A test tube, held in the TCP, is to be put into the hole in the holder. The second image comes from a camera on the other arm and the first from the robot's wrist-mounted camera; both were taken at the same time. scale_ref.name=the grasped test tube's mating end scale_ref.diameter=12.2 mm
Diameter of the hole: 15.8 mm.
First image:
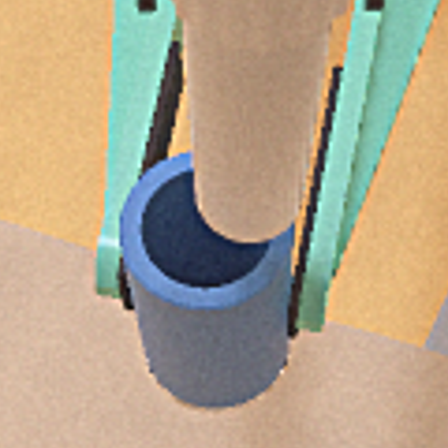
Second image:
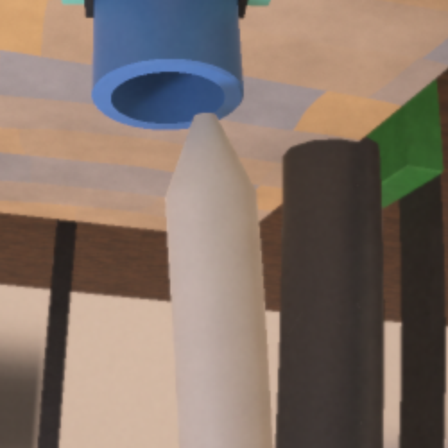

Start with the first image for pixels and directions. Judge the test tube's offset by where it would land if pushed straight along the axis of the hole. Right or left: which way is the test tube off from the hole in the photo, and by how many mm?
Right, 5.1 mm

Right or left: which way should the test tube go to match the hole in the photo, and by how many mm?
Left, 5.1 mm

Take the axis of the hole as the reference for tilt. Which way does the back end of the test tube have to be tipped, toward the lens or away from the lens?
Away from the lens
